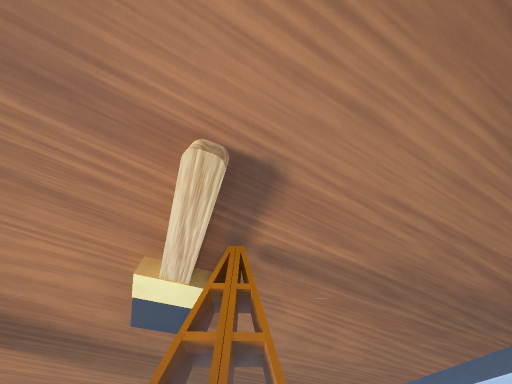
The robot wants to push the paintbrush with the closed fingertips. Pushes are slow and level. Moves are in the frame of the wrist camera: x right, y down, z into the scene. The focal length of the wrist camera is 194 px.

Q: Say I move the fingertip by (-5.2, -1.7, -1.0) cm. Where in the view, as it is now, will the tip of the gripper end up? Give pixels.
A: (136, 230)

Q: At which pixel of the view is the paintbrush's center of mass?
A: (175, 277)

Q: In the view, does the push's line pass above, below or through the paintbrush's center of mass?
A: Above it

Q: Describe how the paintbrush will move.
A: It slides, and turns counterclockwise by about 30° (seen from above).
